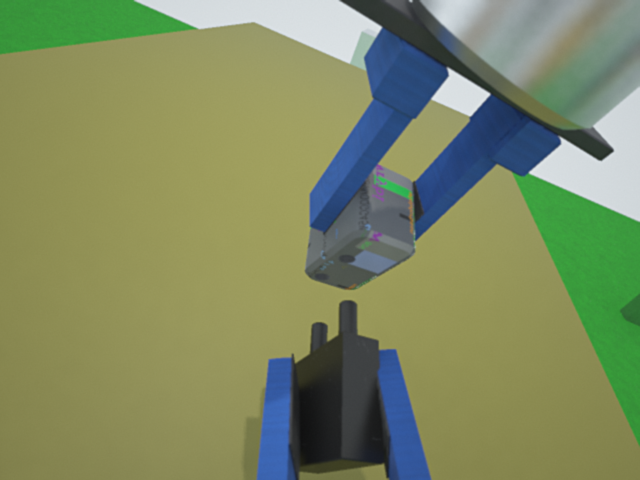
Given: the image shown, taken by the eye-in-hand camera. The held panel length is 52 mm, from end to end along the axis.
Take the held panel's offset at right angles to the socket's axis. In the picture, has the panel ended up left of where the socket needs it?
No
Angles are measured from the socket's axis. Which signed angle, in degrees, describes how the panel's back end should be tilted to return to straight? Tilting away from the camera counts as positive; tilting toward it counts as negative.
+6°
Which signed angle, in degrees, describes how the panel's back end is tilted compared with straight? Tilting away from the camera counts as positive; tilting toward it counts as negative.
-6°
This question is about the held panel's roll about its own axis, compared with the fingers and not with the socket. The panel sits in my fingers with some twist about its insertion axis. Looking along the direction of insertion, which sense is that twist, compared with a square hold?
Clockwise
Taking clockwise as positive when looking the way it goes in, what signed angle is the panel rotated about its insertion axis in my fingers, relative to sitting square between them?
31°
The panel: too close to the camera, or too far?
Too close
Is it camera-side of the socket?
Yes.
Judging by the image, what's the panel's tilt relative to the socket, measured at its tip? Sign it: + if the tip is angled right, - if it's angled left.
-3°
